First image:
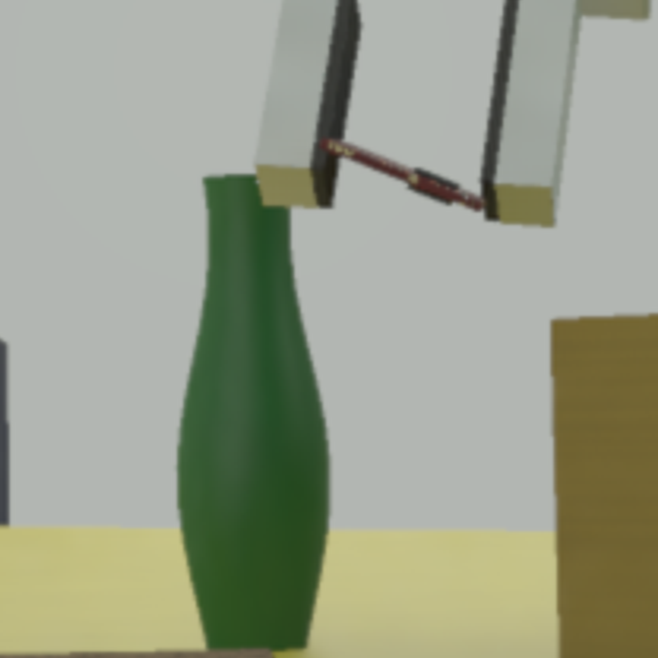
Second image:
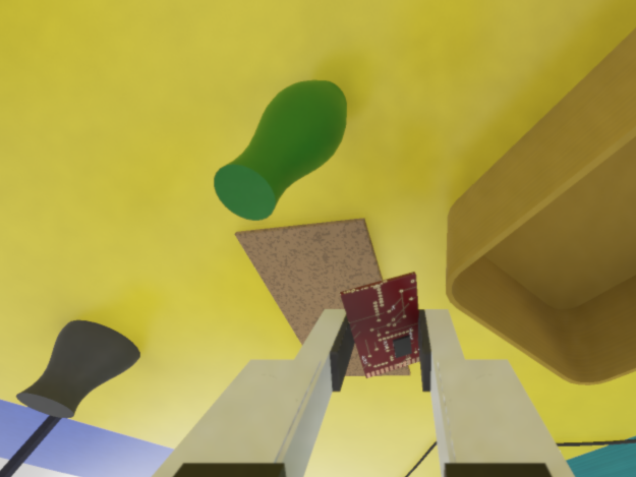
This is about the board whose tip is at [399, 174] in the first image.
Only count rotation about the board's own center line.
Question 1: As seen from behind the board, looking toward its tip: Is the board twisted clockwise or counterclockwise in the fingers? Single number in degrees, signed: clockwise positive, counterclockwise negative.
-18
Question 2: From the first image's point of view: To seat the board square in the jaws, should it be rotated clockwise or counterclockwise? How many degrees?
counterclockwise, 18 degrees
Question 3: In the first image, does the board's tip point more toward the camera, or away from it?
toward
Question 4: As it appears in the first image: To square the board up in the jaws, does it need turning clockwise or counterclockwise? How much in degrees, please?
counterclockwise, 18 degrees
